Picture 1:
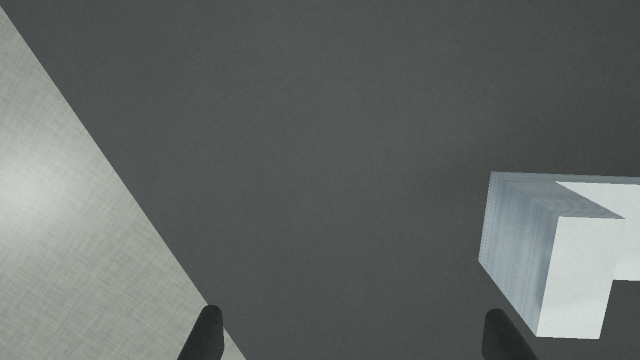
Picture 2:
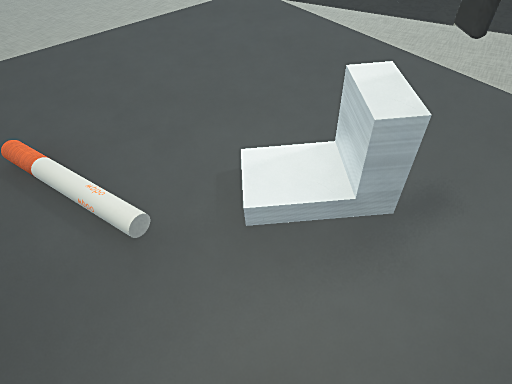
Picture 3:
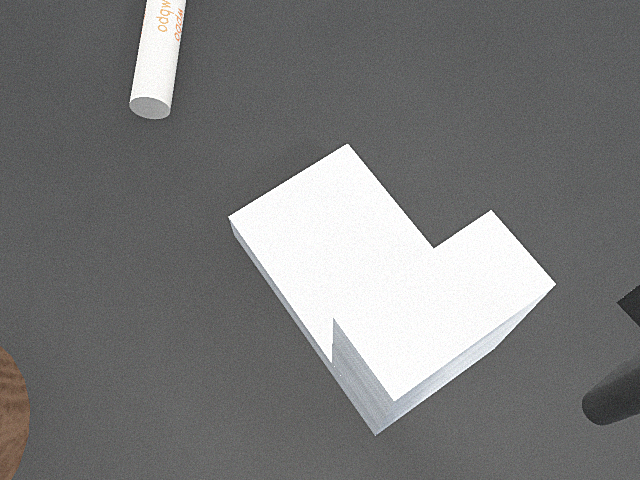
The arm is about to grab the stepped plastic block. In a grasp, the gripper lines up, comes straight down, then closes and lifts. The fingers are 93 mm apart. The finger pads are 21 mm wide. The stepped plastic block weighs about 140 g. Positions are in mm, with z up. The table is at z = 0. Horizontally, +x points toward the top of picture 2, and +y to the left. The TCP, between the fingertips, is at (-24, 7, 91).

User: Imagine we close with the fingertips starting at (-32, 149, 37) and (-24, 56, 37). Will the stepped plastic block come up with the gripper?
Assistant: Yes
